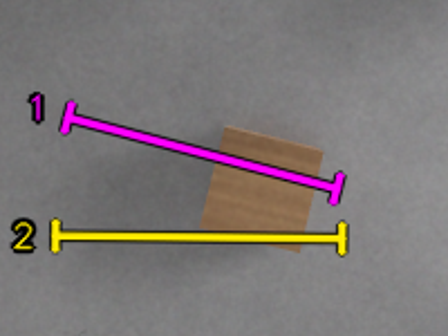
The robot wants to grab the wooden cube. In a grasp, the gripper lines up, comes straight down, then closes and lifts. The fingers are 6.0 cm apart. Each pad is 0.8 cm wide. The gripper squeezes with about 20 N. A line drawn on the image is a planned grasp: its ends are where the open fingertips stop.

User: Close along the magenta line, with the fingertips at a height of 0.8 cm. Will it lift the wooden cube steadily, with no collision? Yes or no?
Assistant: Yes
